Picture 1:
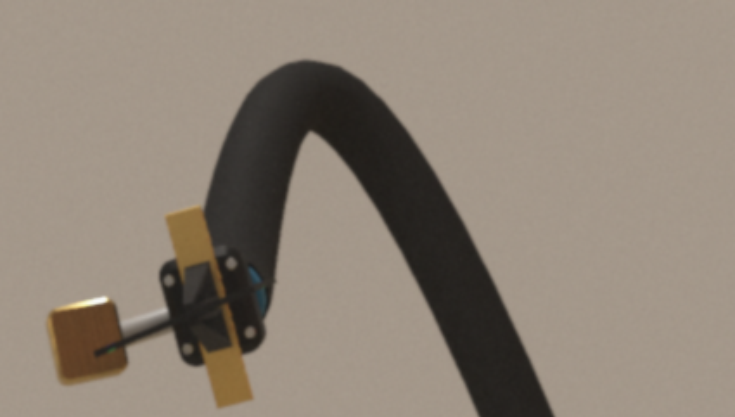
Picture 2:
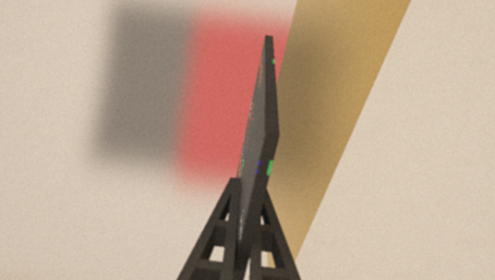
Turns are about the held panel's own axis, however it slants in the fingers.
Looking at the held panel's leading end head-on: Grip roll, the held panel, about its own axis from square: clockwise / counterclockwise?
counterclockwise
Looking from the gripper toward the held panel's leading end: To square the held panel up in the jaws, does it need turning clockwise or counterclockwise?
counterclockwise
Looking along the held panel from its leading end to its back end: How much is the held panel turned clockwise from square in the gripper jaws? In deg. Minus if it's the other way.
-7
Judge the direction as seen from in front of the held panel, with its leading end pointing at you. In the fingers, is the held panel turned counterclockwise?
yes
